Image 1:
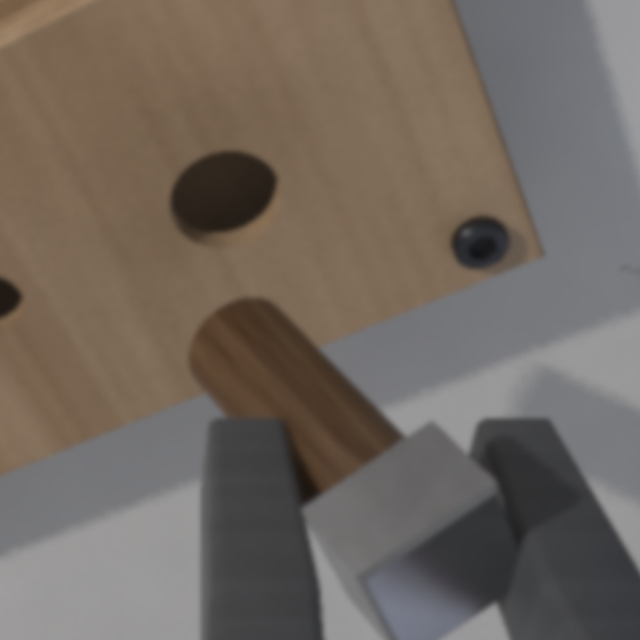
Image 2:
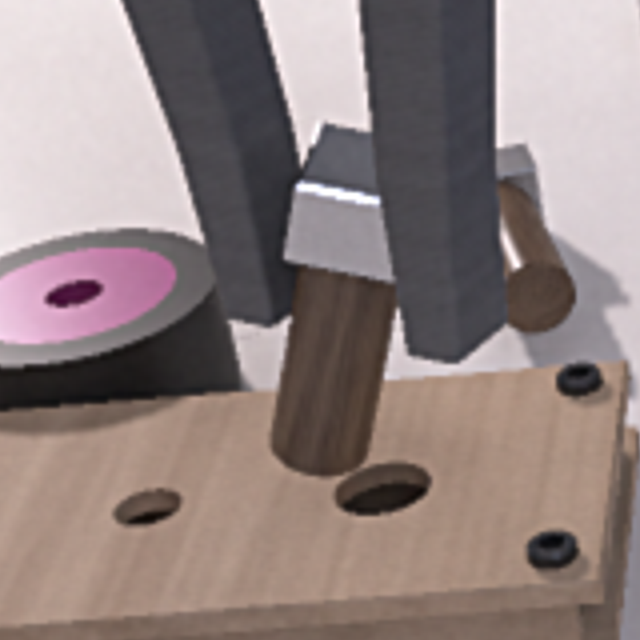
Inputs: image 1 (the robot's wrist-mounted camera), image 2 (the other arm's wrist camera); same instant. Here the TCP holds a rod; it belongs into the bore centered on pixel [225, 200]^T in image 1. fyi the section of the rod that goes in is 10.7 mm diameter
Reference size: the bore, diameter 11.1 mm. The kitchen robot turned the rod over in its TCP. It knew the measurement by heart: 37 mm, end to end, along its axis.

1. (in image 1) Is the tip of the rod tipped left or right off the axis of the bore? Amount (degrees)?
Left, 20°
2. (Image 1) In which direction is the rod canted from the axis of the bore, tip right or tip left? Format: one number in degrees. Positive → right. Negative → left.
-20
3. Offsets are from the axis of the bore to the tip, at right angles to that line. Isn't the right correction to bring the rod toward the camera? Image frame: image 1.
Yes
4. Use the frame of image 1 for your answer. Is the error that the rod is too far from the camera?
Yes
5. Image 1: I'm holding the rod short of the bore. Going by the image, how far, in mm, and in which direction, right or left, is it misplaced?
2 mm, left
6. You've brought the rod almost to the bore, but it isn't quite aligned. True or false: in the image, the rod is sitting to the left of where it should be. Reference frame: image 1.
True
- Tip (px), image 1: (237, 345)
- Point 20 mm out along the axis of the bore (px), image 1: (251, 317)
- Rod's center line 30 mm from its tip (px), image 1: (405, 529)
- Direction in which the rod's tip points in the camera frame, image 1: [-0.34, -0.55, 0.76]
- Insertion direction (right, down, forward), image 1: [0.00, -0.64, 0.76]
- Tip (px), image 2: (319, 445)
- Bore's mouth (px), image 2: (382, 488)
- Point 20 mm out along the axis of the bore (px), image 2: (352, 334)
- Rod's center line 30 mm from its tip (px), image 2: (361, 217)
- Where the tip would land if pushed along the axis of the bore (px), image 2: (337, 533)
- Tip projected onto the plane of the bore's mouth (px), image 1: (224, 279)
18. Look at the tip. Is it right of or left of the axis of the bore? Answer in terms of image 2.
Left
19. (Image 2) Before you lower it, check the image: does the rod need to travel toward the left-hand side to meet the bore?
No
